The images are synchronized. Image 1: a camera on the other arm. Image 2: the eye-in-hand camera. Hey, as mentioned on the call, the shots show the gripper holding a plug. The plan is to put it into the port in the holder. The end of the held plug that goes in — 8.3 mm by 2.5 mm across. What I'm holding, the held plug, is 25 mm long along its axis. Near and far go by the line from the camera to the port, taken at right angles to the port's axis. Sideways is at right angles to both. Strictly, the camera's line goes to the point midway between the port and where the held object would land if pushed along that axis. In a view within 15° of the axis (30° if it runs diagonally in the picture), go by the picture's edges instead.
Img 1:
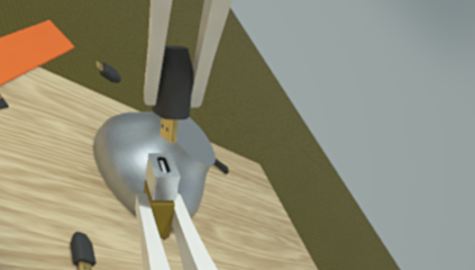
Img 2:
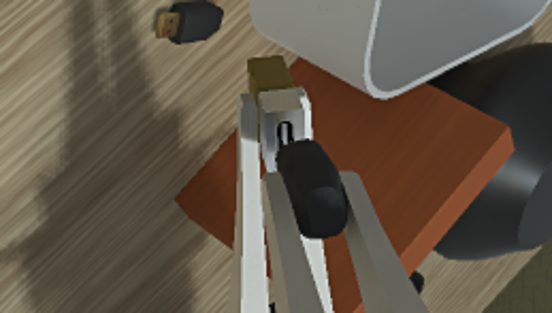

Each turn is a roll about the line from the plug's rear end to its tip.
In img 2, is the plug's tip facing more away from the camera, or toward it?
away
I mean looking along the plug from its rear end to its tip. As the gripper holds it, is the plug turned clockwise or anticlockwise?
anticlockwise
